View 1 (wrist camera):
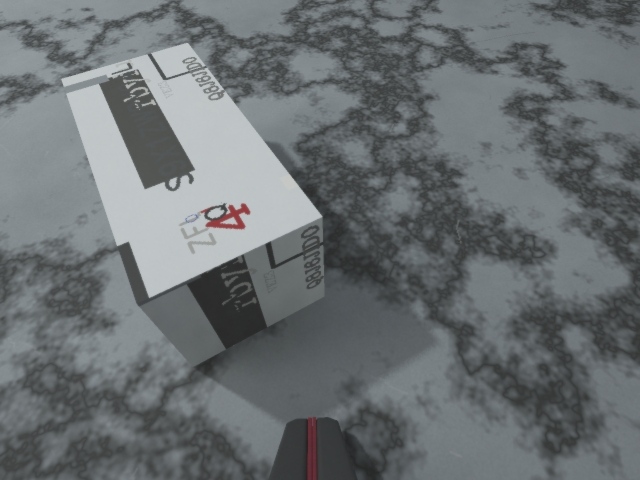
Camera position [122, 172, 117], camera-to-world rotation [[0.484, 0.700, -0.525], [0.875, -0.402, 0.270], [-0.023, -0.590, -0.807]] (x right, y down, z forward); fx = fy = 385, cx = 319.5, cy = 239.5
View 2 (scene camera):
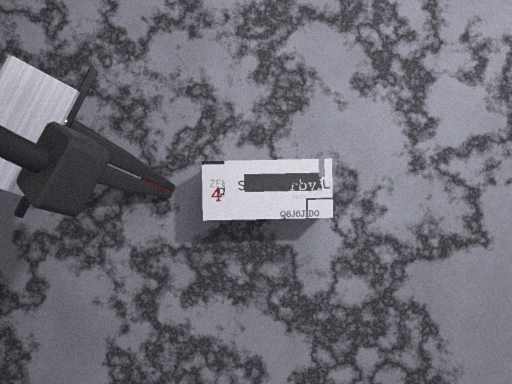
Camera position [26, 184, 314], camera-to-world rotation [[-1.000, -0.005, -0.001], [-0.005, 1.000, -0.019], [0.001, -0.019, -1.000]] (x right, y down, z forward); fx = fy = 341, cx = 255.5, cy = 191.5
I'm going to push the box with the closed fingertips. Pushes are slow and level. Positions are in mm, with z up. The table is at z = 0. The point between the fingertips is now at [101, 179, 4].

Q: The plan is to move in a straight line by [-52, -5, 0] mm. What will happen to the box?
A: It slides along with almost no turn.

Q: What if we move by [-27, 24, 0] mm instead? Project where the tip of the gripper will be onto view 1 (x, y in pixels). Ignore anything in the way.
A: [338, 305]

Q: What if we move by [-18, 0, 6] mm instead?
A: [282, 359]

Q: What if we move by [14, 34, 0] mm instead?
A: [445, 402]
